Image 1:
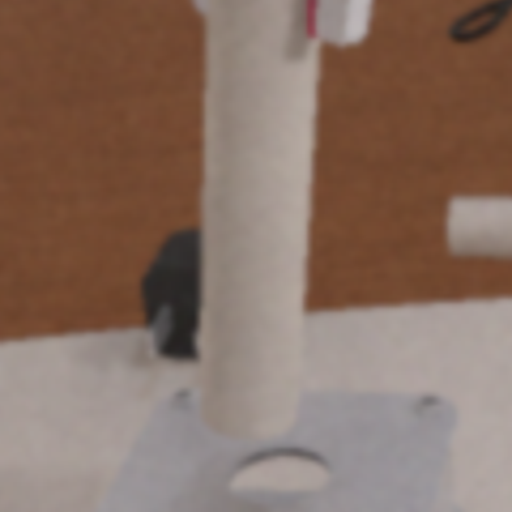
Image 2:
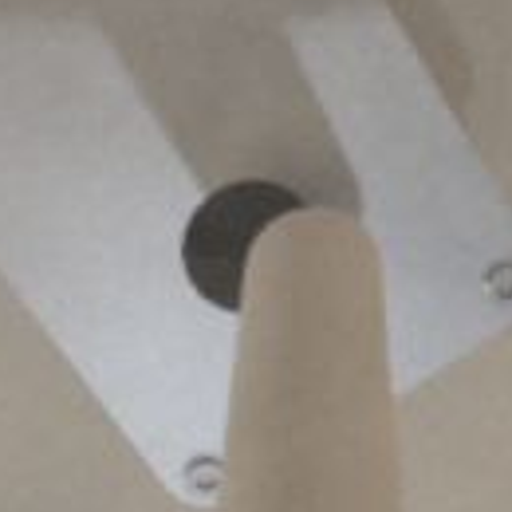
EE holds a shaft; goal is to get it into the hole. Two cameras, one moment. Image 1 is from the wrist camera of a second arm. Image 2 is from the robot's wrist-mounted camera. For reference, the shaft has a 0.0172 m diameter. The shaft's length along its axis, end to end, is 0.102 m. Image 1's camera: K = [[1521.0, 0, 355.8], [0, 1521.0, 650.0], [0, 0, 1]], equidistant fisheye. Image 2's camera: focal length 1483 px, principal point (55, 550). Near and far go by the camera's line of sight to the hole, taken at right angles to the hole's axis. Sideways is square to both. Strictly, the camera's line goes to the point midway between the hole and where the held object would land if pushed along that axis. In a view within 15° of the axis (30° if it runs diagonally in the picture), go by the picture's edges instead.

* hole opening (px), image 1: (279, 475)
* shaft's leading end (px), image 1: (248, 412)
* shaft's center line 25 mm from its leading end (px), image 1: (252, 290)
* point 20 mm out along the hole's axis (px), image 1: (266, 378)
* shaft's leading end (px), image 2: (313, 272)
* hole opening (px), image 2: (250, 248)
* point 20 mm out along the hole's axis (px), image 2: (266, 293)
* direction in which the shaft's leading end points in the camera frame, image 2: [0.15, -0.52, 0.84]
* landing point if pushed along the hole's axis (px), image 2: (302, 250)
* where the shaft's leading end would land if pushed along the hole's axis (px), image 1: (255, 461)
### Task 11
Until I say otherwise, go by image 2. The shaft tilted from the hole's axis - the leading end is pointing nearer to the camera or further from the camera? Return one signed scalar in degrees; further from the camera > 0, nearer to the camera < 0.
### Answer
-0.7
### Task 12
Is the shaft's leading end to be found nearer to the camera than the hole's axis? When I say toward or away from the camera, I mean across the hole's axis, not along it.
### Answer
no
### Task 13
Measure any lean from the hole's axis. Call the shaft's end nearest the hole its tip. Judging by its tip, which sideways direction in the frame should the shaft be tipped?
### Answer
Left
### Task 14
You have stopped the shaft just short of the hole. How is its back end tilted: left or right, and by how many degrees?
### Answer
Left, 9.0°
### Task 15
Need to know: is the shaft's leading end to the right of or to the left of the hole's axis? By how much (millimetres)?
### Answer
right, 6.2 mm
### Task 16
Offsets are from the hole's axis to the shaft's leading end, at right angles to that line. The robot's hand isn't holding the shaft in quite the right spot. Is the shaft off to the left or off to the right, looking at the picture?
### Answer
It's off to the right.
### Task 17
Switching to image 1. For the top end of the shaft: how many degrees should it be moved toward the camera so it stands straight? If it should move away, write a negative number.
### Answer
-3.8°
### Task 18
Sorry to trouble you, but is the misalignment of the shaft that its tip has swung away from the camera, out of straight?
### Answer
Yes
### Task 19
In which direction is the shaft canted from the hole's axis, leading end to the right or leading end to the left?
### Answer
left
